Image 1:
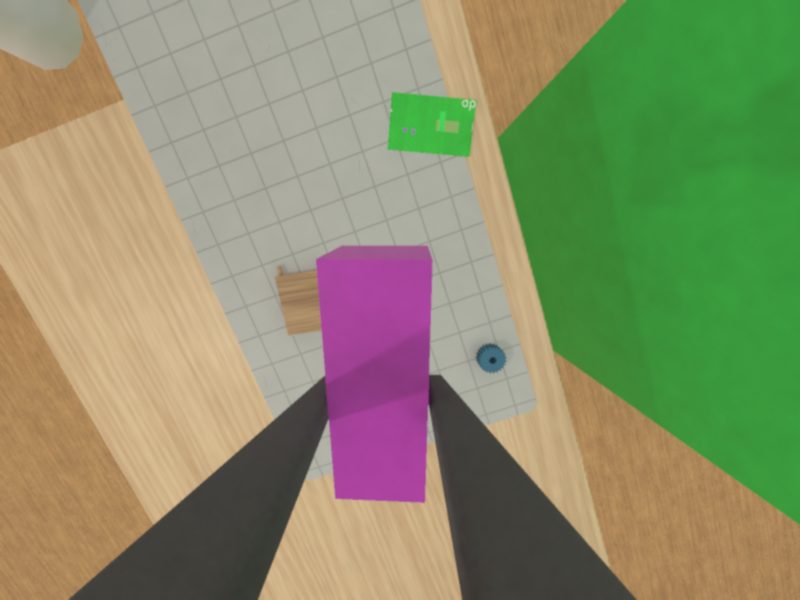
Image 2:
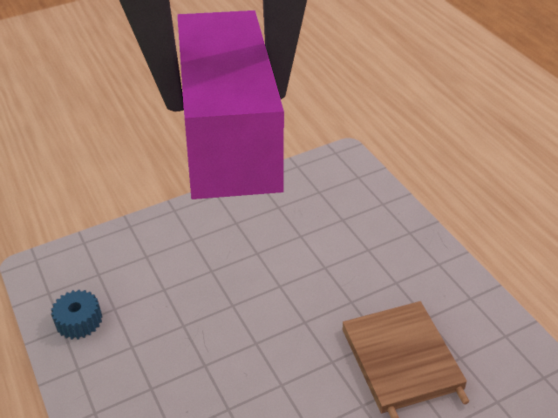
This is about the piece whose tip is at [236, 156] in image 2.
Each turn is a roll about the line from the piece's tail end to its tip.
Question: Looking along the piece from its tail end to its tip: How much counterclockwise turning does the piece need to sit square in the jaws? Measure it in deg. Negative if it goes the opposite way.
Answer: -3

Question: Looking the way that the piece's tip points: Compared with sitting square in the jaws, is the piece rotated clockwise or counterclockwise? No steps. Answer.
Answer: counterclockwise

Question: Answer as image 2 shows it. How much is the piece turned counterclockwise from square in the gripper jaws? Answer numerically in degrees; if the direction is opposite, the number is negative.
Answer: -3

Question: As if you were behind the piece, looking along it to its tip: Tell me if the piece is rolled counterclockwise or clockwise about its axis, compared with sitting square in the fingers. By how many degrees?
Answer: counterclockwise, 3°
